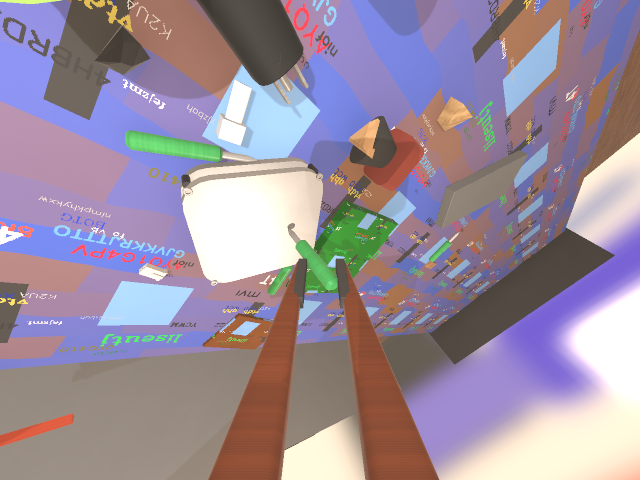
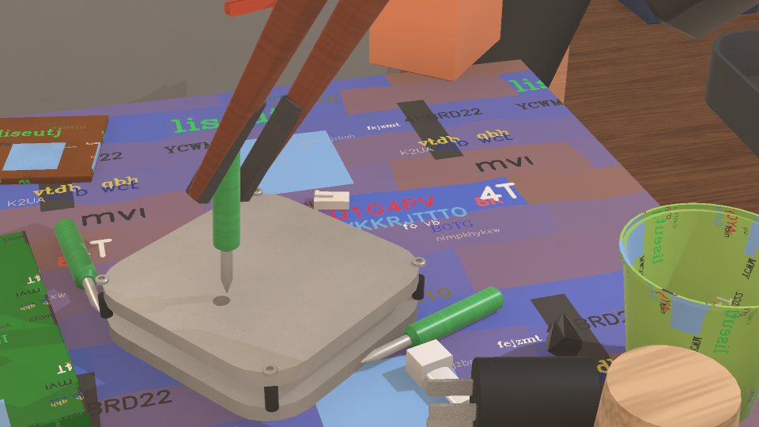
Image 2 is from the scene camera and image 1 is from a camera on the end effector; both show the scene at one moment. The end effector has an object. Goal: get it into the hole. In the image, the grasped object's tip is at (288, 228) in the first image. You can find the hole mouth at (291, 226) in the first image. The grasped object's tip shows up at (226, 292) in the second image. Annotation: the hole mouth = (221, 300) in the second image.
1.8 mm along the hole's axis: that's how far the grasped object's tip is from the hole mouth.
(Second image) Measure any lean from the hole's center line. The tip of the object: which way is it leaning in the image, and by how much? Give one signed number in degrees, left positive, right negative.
3°

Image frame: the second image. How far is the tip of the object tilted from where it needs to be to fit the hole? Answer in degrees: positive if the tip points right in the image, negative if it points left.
-3°

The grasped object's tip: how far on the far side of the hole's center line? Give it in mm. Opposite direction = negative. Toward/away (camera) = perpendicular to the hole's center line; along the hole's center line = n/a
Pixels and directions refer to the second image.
3

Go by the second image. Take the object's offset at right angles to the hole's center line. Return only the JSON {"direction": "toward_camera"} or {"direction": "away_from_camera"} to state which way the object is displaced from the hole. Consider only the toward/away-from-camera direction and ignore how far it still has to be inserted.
{"direction": "away_from_camera"}

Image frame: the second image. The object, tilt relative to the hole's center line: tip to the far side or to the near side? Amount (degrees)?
Far side, 8 degrees

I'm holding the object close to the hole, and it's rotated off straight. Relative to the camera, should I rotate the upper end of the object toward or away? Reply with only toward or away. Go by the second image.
away
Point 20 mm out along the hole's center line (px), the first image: (300, 241)
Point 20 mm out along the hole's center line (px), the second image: (217, 257)
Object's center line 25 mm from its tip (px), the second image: (226, 242)
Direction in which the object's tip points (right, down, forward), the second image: [-0.08, 0.78, 0.62]
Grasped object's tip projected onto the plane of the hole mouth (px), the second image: (227, 296)
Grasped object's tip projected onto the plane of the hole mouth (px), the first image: (287, 227)

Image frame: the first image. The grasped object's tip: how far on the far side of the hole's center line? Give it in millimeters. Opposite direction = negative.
-1

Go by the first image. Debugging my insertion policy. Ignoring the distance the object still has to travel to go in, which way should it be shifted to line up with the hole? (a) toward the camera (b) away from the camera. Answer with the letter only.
b

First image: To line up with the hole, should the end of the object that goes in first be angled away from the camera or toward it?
toward

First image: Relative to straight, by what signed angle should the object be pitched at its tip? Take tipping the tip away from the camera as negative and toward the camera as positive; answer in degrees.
+6°
